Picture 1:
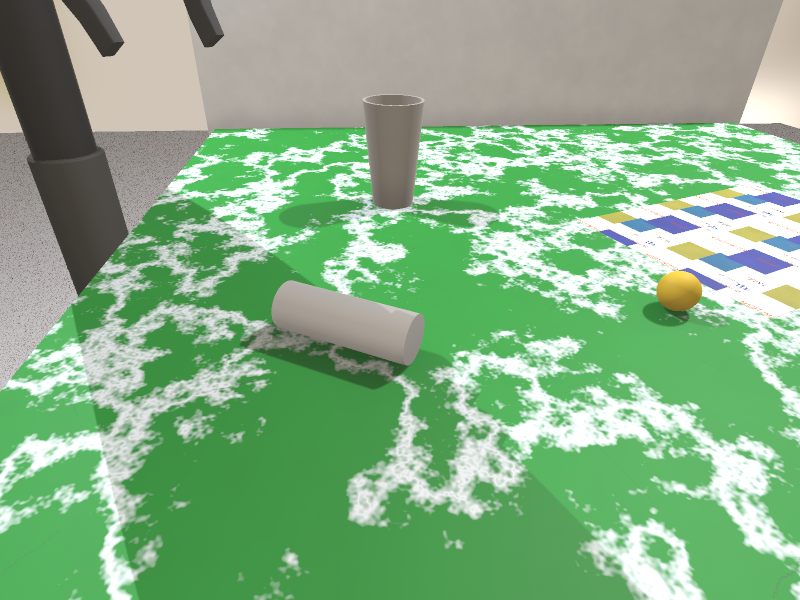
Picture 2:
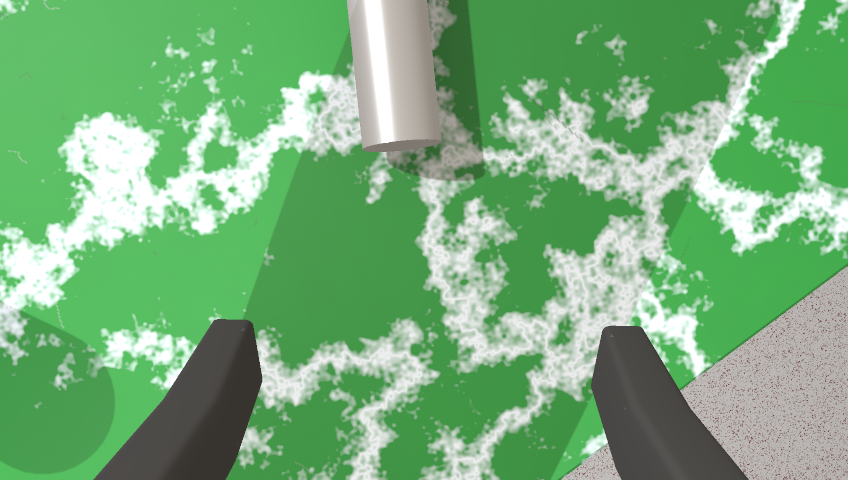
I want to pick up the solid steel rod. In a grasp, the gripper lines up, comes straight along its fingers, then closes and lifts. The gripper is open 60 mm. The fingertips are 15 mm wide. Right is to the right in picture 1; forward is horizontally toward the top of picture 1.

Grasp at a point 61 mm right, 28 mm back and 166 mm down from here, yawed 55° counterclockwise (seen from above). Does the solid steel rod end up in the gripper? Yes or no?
No
